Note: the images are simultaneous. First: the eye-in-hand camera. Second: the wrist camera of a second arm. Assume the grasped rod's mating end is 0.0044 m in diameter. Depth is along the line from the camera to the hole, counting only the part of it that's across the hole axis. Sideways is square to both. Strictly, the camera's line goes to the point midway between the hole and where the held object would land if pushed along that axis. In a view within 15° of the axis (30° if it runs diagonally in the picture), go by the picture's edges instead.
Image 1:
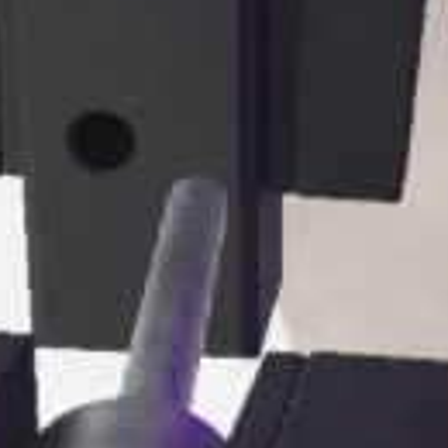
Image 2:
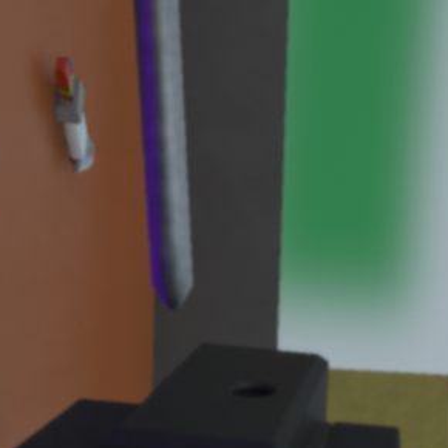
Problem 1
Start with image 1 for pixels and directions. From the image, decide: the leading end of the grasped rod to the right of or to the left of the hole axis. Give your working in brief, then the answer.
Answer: Tip at [202, 187], hole at [102, 143]
Gap along the axis ≈ 9.1 mm
Pushed straight in, it lands at [219, 145]
Its miss has a component of 105.5 px to the right
Scale that way ≈ 13.39 px/mm
Offset = 105.5 / 13.39 = 7.9 mm
Final answer: right
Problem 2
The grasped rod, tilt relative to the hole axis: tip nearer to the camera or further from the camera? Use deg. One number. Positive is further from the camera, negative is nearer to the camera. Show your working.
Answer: If it were straight, the grasped rod would be seen about 23° from end-on
It's seen about 26° from end-on
Its tail end leans 26 - 23 = 3° further from the camera, so its tip points nearer to the camera
Final answer: -3
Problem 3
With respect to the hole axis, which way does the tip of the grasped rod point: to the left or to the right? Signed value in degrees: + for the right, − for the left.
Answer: -5
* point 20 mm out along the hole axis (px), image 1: [46, 242]
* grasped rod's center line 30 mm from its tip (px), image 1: [156, 396]
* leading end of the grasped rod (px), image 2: [173, 308]
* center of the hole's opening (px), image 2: [252, 389]
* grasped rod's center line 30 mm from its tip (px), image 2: [156, 20]
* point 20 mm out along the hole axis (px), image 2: [254, 219]
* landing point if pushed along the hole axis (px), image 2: [175, 383]
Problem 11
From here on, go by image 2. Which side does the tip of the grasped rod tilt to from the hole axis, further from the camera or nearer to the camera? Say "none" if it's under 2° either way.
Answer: nearer
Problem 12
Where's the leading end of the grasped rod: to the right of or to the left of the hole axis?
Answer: left
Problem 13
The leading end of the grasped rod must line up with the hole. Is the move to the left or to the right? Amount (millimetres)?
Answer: right, 8.8 mm
